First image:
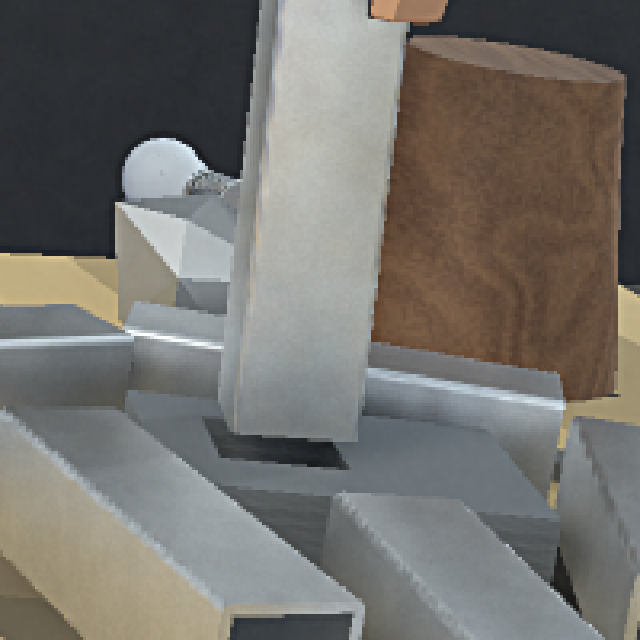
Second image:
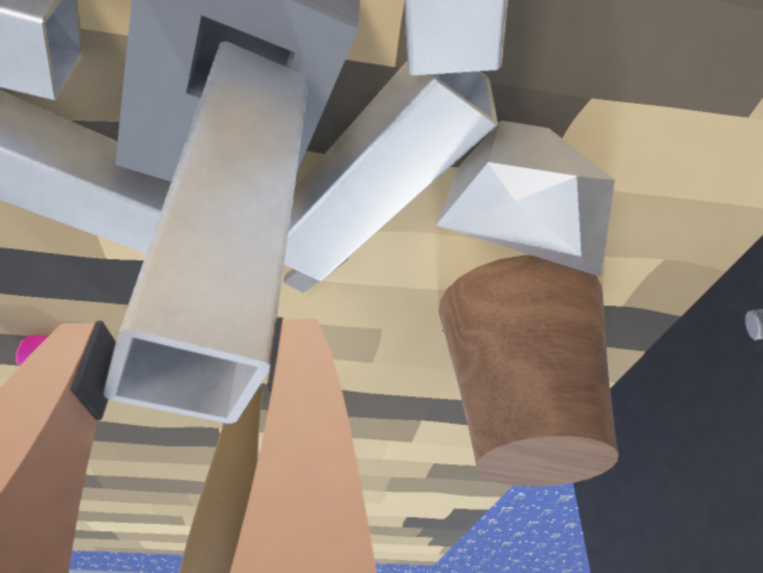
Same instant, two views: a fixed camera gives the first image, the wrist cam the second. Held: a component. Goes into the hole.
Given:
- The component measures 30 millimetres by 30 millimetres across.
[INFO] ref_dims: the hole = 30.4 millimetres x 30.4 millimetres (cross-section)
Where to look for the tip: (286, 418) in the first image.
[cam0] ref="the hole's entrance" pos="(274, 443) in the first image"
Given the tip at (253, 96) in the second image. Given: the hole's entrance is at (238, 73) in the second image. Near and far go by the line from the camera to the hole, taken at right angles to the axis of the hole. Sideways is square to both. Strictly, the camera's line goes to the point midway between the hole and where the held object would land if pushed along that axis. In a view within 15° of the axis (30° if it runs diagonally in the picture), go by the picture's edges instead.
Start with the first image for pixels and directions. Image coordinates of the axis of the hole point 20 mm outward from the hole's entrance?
(287, 360)
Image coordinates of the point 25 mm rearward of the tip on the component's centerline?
(298, 315)
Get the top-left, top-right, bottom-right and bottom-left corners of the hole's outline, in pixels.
(200, 416), (324, 429), (351, 471), (220, 457)
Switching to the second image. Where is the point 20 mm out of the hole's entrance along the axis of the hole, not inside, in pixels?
(228, 109)
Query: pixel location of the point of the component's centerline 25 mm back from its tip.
(243, 140)
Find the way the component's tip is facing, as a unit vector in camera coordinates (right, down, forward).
[-0.01, -0.76, 0.65]
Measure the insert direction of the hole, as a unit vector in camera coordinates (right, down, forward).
[0.01, -0.79, 0.61]
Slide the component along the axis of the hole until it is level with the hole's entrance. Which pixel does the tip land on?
(255, 89)
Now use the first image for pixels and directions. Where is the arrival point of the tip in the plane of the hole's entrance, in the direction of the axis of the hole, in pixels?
(283, 435)
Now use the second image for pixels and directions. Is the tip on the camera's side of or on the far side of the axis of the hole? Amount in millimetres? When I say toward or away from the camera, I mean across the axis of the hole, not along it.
3.6 mm to the far side
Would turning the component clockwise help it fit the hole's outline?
No.
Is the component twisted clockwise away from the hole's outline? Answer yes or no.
Yes
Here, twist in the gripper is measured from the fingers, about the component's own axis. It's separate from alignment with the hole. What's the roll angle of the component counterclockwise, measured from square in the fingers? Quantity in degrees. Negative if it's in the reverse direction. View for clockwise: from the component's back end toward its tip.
-27.5
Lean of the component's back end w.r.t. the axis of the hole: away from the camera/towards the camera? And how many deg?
2.8° towards
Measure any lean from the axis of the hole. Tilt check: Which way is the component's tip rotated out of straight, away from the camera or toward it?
The tip is rotated 2.8° away from the camera.
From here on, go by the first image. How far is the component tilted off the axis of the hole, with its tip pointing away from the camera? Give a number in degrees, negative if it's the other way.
0.7
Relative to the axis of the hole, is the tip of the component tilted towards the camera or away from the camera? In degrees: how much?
0.7° away
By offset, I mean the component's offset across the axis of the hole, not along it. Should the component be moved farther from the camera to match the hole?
No
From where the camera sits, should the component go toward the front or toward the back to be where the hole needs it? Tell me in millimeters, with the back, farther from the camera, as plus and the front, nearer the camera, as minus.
-7.2 mm
